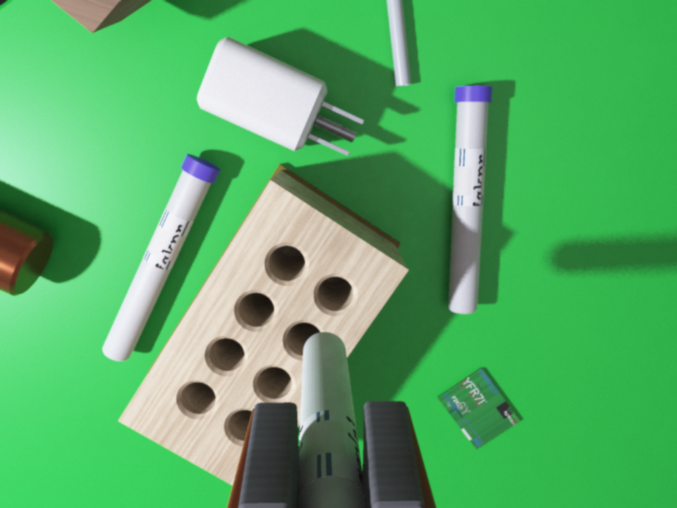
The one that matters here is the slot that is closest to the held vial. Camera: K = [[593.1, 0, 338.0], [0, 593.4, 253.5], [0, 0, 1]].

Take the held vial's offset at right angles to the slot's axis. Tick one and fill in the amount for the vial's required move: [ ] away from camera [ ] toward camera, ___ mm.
Toward camera, 4 mm

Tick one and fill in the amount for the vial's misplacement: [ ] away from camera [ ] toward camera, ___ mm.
Away from camera, 4 mm

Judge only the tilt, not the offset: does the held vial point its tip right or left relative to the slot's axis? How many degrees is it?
left, 1 degree

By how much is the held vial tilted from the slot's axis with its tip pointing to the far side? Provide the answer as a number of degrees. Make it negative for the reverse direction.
-1

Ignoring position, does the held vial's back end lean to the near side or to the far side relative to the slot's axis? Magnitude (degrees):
far side, 1 degree
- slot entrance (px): (335, 295)
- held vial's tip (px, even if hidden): (324, 350)
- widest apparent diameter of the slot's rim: 36 px
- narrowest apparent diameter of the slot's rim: 35 px
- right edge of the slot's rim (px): (353, 294)
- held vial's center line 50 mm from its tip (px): (329, 448)
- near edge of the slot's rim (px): (335, 277)
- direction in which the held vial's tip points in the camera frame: [-0.04, -0.24, 0.97]
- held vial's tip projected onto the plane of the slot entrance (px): (325, 305)
